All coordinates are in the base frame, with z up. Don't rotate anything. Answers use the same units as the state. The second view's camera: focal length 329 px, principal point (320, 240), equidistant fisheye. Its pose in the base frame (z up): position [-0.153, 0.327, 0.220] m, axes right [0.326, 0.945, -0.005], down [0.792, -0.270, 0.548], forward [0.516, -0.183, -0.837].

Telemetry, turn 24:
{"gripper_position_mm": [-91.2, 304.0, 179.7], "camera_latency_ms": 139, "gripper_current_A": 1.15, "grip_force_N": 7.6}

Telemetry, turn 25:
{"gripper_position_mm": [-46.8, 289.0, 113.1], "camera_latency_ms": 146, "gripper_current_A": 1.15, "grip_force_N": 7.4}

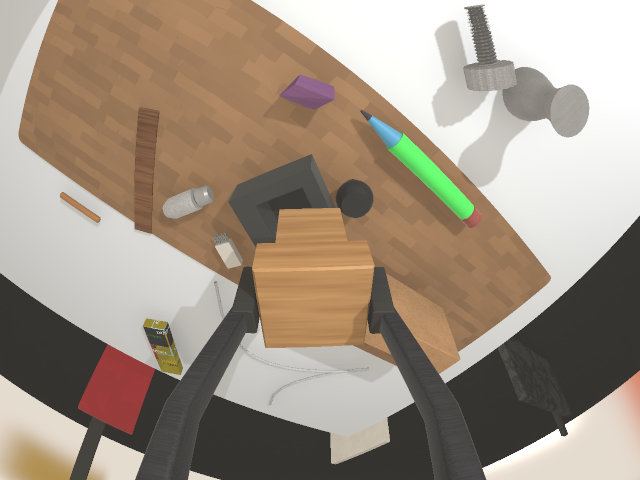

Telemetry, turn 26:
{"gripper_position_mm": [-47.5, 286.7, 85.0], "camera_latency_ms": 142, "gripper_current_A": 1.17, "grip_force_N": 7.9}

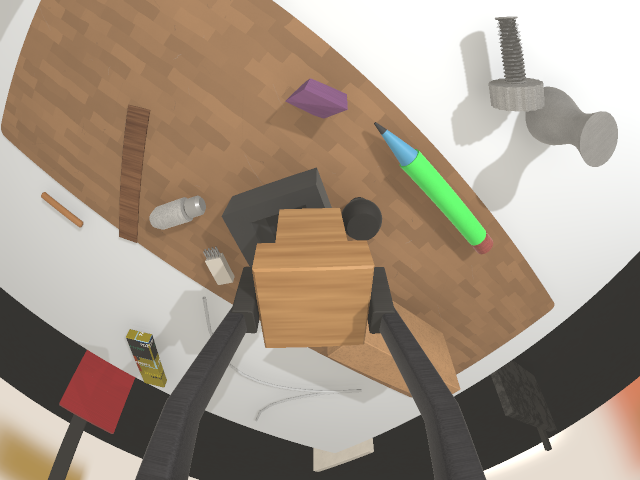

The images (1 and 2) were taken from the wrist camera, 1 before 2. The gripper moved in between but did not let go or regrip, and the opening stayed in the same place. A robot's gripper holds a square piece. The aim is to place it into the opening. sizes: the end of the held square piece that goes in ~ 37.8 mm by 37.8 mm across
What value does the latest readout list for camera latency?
142 ms
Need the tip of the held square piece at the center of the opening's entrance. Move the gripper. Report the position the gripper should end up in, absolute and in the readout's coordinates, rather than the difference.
[-45.1, 269.4, 77.5]
